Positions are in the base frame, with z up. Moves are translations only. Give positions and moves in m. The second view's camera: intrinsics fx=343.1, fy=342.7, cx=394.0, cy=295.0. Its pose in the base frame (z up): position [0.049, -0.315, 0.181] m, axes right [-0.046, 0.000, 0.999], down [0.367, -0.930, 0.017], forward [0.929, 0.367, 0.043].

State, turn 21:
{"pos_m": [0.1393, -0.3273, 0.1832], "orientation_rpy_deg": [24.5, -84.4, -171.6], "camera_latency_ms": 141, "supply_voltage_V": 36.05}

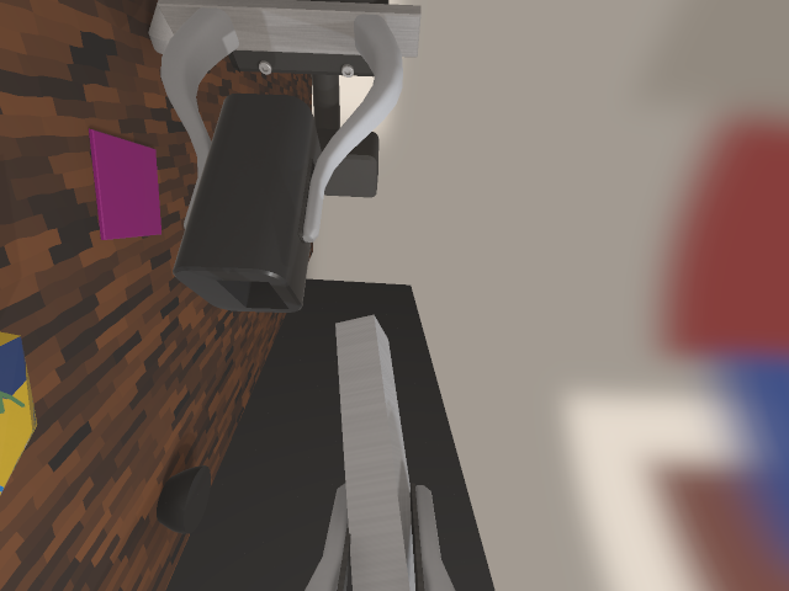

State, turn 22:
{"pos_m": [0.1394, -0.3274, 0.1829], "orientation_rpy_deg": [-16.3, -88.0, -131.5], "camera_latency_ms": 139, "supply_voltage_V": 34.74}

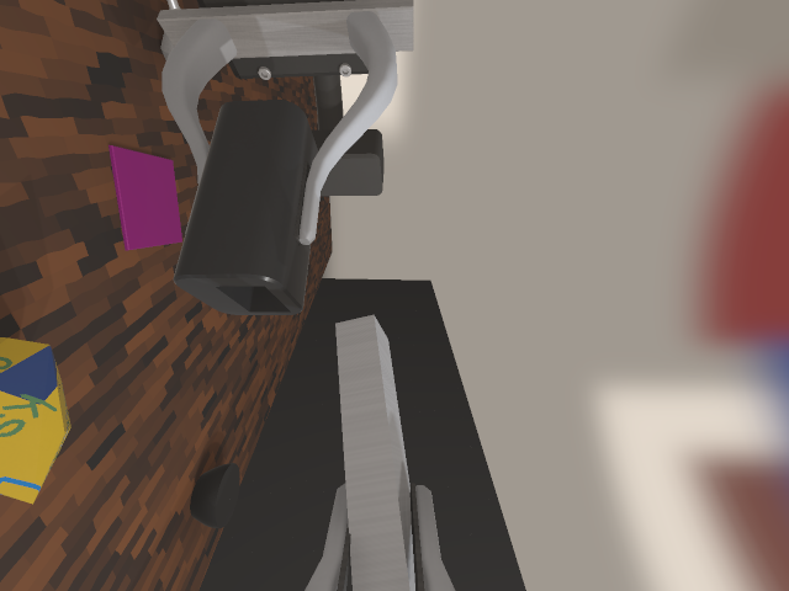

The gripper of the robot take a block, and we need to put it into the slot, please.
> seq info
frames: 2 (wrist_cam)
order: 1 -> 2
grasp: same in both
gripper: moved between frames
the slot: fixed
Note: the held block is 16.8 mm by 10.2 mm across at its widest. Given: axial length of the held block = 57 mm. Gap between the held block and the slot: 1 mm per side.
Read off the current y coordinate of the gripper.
-0.3274
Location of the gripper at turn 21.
[0.1393, -0.3273, 0.1832]
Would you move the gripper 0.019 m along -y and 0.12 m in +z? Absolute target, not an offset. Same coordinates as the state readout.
[0.1394, -0.3464, 0.3029]
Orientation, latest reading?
[-16.3, -88.0, -131.5]
